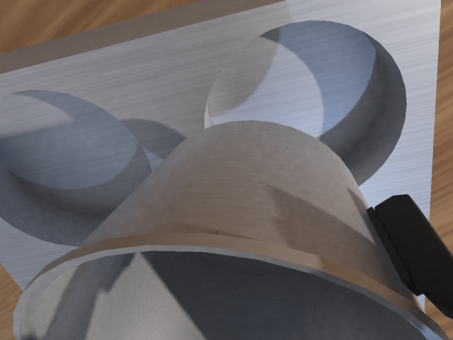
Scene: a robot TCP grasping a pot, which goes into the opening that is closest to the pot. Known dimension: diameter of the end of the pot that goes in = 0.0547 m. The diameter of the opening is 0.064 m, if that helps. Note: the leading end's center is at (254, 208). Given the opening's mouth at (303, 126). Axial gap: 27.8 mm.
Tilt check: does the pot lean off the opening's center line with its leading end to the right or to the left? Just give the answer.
right
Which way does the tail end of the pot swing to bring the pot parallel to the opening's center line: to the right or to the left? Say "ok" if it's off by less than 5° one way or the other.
right
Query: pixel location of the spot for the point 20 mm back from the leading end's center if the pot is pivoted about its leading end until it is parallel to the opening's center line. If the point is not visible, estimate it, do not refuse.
(259, 262)
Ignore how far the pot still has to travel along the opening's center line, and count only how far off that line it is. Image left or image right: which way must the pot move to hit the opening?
Image right
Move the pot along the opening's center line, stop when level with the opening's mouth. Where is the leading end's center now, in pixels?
(249, 158)
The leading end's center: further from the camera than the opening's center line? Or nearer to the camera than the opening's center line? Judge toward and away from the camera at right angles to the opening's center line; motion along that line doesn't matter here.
further
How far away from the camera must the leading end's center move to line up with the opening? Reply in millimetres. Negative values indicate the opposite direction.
-6.7
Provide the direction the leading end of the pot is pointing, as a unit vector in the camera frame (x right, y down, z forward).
[0.16, -0.59, 0.79]
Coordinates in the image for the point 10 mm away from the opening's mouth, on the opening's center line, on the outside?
(309, 140)
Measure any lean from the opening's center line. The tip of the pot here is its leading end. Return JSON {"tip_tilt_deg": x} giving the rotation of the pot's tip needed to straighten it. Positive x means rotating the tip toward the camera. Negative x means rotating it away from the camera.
{"tip_tilt_deg": -2}
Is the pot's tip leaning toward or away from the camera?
It's leaning toward the camera.
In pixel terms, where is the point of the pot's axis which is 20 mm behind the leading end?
(245, 266)
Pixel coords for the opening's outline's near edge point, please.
(284, 25)
